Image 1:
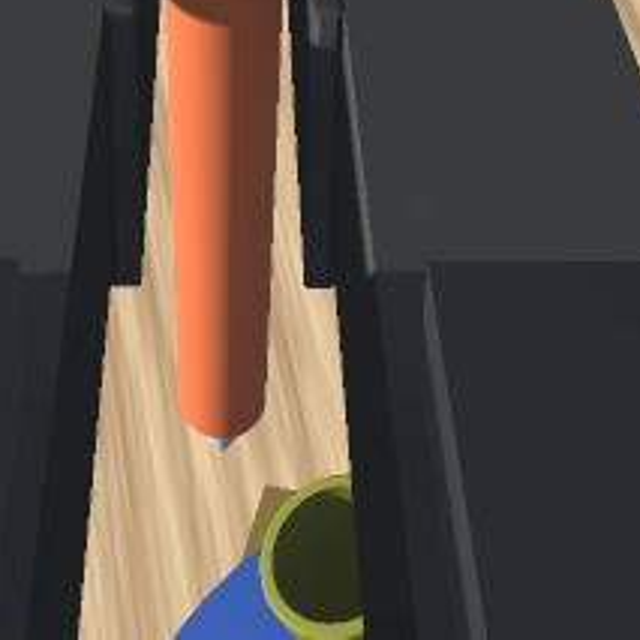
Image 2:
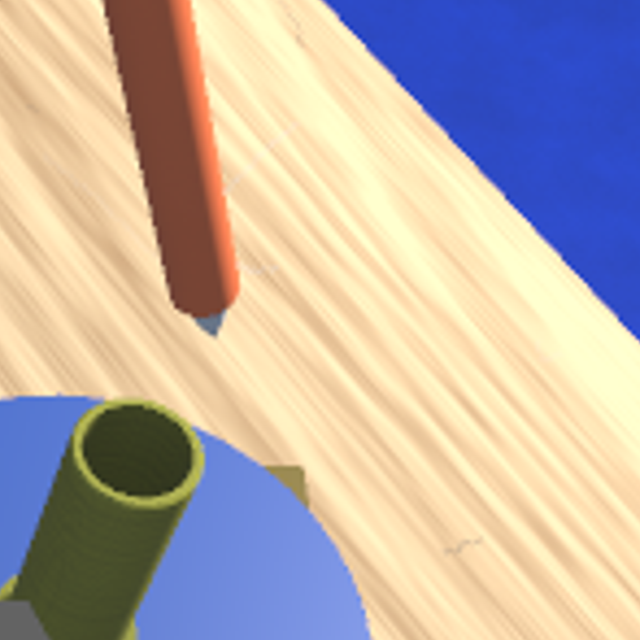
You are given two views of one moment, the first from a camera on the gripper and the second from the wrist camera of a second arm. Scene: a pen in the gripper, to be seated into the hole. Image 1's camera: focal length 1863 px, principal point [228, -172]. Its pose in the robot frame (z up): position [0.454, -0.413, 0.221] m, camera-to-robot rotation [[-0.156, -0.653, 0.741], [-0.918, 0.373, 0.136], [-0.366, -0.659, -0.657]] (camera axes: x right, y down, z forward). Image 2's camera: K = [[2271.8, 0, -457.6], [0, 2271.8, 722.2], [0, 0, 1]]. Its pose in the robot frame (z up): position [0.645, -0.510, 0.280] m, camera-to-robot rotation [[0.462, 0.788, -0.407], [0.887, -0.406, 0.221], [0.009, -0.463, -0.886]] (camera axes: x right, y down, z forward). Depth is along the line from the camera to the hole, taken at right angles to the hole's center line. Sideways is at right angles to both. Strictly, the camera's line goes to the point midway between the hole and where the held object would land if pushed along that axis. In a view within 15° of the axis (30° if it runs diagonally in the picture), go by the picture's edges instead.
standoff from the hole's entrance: 22.7 mm

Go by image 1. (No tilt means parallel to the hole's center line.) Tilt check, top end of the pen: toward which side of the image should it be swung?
Left

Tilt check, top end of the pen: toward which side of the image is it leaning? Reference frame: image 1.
Right
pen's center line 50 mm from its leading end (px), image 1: [223, 141]
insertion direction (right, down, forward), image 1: [0.37, 0.66, 0.66]
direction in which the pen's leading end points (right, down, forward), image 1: [0.00, 0.67, 0.74]

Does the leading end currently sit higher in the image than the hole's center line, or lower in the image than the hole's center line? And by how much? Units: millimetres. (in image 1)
higher, 0.8 mm
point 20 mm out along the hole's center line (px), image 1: [264, 463]
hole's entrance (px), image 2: [137, 450]
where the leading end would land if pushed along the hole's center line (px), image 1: [307, 549]
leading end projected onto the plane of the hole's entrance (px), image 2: [163, 450]
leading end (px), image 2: [213, 335]

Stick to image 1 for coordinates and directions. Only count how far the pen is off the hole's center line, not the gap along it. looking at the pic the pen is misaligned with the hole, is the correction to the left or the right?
to the right

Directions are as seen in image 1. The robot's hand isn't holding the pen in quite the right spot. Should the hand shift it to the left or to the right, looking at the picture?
It should shift it to the right.
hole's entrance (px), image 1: [336, 553]
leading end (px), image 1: [222, 447]

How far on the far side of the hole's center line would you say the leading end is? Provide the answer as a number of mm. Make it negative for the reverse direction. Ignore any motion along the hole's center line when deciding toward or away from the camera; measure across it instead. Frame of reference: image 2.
1.5

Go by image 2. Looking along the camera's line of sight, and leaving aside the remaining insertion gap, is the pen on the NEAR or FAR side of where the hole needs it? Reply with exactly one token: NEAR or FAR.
FAR
